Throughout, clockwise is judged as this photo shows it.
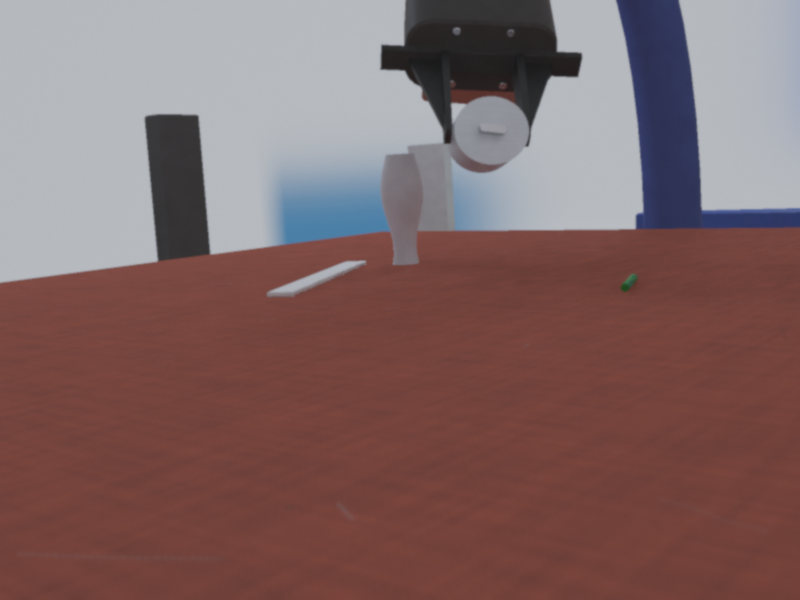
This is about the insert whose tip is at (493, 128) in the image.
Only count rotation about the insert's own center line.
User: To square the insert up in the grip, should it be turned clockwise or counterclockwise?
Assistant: counterclockwise
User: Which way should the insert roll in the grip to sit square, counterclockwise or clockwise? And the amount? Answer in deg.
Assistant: counterclockwise, 4.1 degrees
